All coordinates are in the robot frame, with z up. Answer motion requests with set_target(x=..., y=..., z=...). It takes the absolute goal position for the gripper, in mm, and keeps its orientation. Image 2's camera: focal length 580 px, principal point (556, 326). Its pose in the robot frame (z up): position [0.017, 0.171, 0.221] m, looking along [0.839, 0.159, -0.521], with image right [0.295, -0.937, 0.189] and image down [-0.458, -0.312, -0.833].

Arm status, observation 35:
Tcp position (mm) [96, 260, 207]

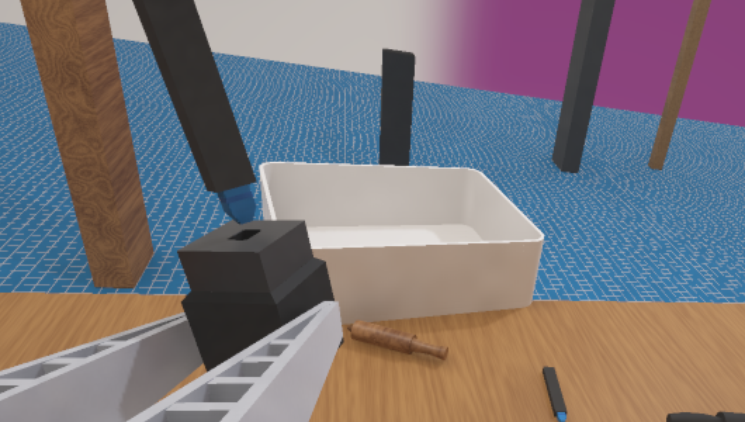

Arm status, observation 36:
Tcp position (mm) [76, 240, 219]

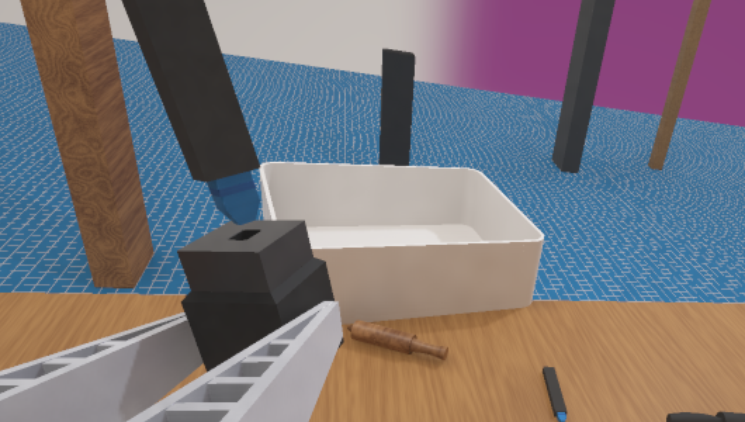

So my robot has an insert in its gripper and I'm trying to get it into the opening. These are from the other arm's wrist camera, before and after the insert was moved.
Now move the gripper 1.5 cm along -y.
set_target(x=76, y=225, z=219)
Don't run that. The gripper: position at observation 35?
[96, 260, 207]
